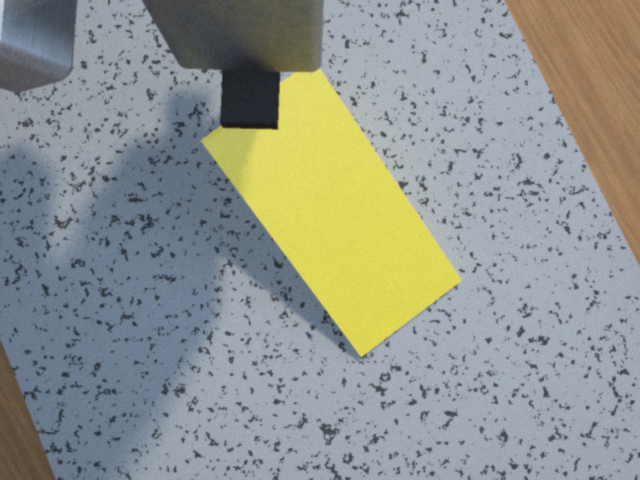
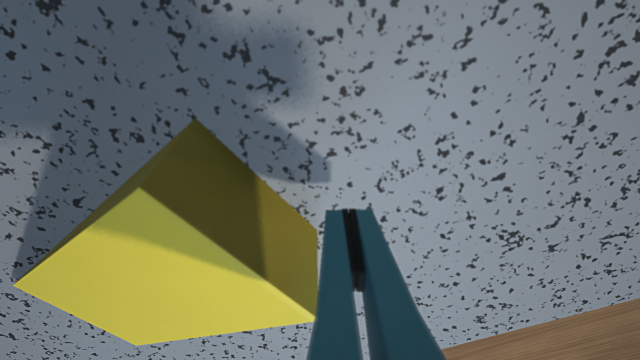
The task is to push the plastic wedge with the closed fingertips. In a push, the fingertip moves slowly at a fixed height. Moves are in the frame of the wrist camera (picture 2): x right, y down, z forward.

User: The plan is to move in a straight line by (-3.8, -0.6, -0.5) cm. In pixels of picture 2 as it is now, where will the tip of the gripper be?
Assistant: (212, 196)

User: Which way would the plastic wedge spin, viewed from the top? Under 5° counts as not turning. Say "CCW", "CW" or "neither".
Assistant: CCW
